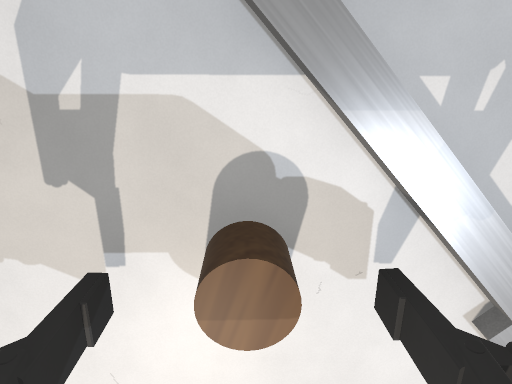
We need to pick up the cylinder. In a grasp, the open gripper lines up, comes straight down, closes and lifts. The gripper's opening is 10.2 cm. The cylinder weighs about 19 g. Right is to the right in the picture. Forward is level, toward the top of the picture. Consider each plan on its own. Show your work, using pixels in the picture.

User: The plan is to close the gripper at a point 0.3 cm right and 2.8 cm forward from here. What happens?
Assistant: Open fingertips: (109, 225) and (391, 223)
Their height above the table: 1.4 cm
Way in: clear.
The fingers overlap it by 1.7 cm from their tips.
They only catch its edge, so the first finger pushes it aside.
Answer: A finger catches its edge, and pushes it aside.

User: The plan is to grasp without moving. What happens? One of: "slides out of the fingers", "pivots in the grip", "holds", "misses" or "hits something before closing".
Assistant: Open fingertips: (111, 292) and (375, 288)
Their height above the table: 1.4 cm
Way in: clear.
The fingers overlap it by 1.7 cm from their tips.
Width at the pads: 3.5 cm
Once gripped, the pads press on it head-on.
Weight: about 19 g
Center of mass: (247, 280), 0.5 cm horizontally from the middle of where it's gripped
The pads can hold that.
Answer: holds
